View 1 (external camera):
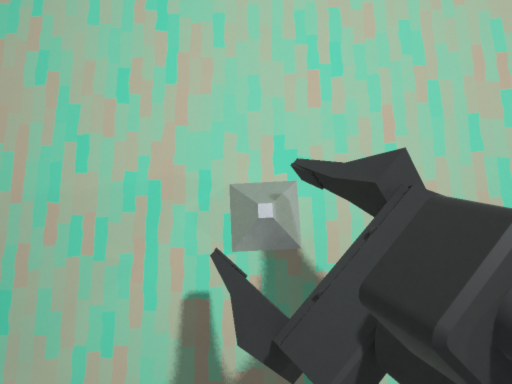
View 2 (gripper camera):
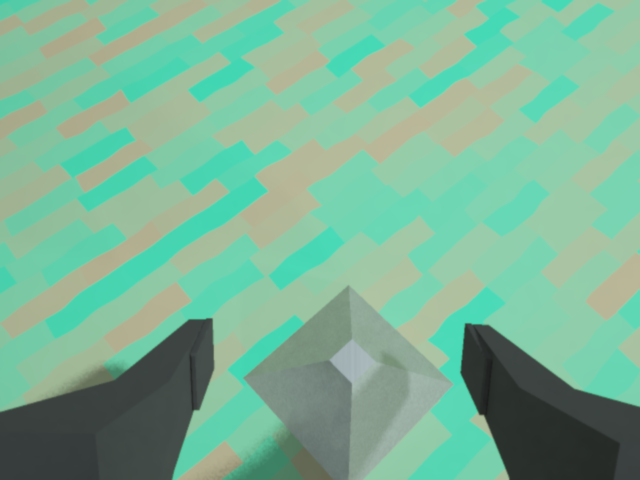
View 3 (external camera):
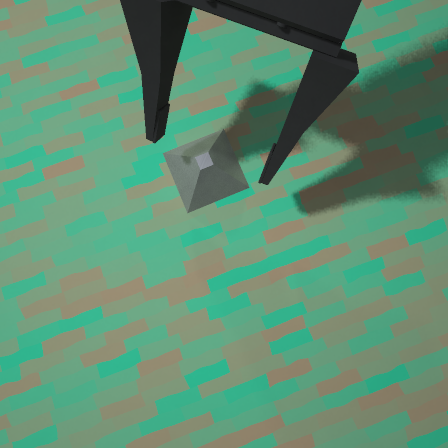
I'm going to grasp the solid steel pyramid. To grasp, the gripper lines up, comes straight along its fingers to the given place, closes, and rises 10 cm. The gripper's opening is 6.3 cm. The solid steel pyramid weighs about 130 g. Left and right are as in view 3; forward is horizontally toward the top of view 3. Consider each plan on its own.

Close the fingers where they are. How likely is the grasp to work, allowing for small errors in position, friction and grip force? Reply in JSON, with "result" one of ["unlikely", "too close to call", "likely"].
{"result": "unlikely"}

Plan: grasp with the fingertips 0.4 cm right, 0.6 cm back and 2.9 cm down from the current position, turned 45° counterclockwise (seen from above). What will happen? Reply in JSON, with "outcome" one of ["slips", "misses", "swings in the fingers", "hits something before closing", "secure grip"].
{"outcome": "hits something before closing"}
